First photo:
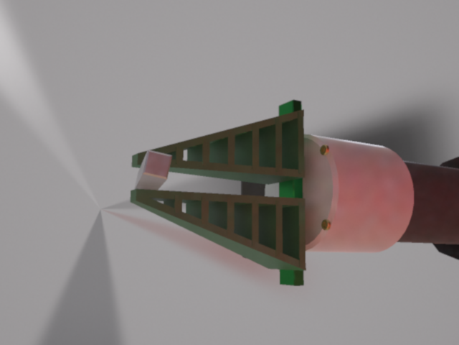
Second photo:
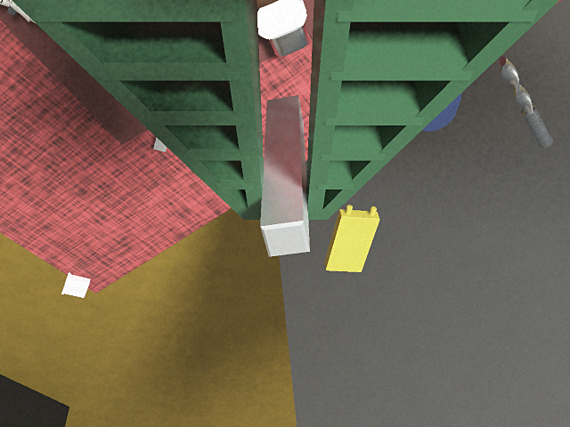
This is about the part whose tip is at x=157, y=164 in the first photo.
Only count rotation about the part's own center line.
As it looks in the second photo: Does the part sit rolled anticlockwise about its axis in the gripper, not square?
yes
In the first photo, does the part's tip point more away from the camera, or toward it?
toward
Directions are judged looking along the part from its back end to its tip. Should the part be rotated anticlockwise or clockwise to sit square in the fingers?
clockwise
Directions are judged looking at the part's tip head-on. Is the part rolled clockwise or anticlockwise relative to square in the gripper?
clockwise
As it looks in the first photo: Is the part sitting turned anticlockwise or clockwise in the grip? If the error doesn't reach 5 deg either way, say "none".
clockwise
